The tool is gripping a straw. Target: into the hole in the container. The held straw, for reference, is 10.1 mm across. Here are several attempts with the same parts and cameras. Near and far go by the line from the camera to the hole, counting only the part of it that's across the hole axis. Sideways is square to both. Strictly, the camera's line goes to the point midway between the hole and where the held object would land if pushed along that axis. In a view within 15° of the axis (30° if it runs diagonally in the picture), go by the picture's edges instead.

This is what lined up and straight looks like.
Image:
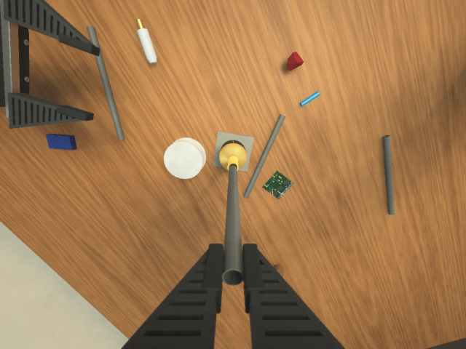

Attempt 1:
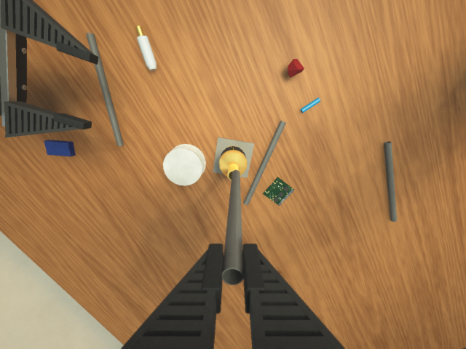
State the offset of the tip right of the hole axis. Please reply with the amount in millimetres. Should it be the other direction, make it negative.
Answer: 4
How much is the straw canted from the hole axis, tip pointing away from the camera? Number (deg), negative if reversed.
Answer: 1
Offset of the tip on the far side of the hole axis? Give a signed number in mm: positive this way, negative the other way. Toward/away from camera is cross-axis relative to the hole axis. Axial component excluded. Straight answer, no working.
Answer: -3
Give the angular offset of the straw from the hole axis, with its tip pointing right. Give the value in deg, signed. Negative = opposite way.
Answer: 1
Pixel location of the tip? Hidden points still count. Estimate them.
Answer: (235, 173)
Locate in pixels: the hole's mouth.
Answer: (233, 175)
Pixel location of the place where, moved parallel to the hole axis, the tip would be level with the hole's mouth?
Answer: (235, 173)
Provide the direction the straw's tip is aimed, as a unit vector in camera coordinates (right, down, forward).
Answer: [0.03, -0.30, 0.95]

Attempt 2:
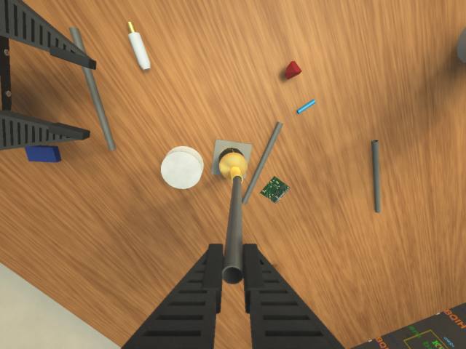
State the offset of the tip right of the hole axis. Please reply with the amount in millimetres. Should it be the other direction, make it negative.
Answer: 0
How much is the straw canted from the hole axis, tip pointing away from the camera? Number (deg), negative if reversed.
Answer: 9
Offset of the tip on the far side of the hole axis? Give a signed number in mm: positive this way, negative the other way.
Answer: 0
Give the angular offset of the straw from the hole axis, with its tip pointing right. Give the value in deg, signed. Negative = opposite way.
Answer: 5
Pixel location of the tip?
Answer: (237, 180)
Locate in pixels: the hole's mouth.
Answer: (237, 179)
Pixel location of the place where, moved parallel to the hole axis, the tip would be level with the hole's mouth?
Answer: (237, 179)
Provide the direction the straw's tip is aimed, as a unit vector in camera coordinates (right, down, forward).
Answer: [0.04, -0.24, 0.97]

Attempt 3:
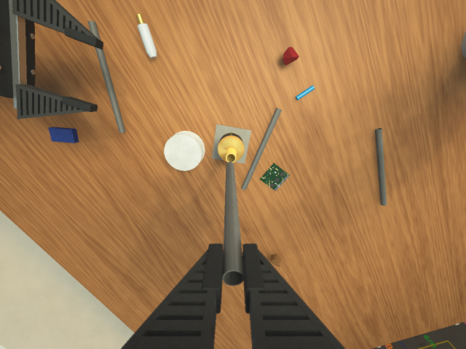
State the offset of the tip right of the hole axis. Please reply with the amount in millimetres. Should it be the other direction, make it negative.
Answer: -1
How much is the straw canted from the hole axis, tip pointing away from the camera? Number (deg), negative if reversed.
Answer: -1
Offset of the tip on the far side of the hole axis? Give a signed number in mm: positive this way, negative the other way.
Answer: 4
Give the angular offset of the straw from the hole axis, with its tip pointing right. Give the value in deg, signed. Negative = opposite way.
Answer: -1
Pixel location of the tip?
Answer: (230, 165)
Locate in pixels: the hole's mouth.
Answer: (231, 158)
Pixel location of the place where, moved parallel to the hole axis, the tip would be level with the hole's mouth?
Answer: (230, 160)
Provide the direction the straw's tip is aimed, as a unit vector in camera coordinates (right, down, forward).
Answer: [-0.02, -0.37, 0.93]

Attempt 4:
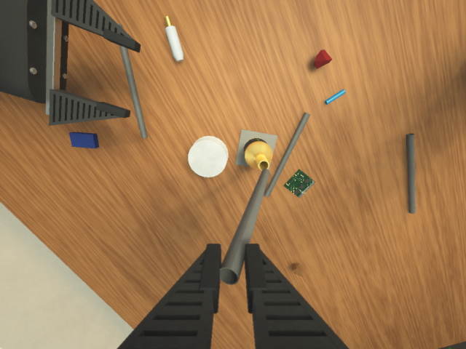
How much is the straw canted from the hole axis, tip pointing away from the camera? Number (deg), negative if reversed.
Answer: 8
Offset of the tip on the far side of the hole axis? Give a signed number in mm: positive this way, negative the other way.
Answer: 5
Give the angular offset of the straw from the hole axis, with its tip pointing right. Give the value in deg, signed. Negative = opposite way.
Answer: 13
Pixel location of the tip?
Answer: (265, 172)
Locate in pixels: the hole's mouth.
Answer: (263, 165)
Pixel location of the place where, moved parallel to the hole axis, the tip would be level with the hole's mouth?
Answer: (264, 169)
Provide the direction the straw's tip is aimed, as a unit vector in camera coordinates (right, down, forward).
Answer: [0.27, -0.31, 0.91]

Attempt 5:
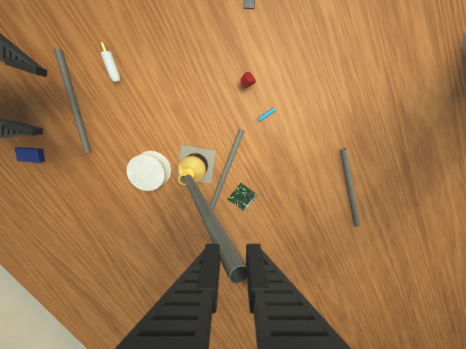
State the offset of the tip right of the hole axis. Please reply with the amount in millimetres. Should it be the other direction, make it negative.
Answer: 11
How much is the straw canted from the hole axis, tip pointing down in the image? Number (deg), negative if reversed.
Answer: 0
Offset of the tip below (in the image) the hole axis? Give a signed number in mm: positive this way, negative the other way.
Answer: -8
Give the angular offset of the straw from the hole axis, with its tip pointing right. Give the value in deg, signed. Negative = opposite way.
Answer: -21
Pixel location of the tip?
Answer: (188, 178)
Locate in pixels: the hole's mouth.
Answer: (183, 179)
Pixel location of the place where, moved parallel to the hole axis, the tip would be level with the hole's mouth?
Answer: (191, 173)
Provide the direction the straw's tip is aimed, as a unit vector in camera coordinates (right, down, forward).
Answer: [-0.36, -0.26, 0.90]

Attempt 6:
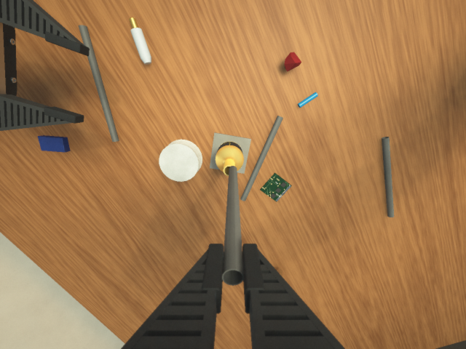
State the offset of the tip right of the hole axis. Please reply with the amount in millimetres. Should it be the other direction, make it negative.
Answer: 5
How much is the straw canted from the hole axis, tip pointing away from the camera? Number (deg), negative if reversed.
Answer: 0
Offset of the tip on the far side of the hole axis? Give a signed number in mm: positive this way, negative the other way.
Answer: -2
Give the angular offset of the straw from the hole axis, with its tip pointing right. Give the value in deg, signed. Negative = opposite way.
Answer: 0
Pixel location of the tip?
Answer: (233, 169)
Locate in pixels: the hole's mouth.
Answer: (229, 170)
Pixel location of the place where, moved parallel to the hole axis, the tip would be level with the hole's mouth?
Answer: (233, 169)
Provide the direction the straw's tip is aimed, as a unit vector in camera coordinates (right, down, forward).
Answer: [0.00, -0.34, 0.94]

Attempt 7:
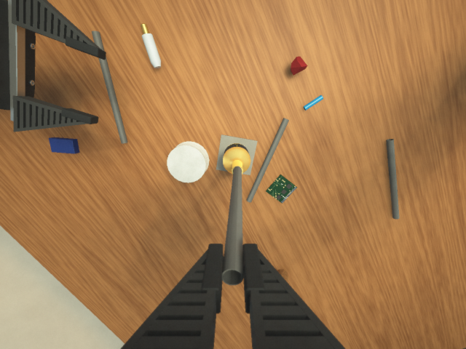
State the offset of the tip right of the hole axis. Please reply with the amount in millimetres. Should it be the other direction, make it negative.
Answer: 0
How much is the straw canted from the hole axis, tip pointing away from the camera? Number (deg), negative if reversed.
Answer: -1
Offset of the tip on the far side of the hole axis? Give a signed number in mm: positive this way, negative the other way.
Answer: -3
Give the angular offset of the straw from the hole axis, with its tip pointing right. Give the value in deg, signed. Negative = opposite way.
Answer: 2
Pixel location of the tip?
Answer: (237, 170)
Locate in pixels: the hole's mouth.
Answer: (237, 171)
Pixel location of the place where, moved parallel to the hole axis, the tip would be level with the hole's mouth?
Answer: (237, 169)
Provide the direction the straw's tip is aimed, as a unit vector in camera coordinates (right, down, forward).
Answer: [0.04, -0.33, 0.94]
